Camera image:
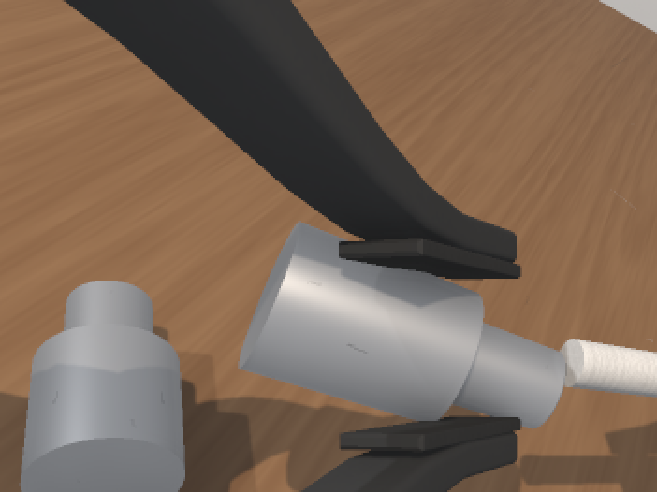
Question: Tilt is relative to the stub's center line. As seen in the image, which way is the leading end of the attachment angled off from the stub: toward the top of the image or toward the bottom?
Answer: bottom

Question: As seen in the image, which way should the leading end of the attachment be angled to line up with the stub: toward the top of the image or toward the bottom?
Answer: top

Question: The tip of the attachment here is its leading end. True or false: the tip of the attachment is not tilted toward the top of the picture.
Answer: True

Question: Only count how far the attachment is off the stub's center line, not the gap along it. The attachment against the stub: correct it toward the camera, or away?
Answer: toward the camera

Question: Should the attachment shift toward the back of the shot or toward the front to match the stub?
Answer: Toward the front

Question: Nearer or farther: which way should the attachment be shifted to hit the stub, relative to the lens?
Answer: Nearer

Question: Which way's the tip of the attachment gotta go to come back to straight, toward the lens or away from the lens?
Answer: Away

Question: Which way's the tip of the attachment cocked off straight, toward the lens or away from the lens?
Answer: Toward

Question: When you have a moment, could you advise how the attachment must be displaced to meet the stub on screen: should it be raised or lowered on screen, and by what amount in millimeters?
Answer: Raised, 5.1 mm
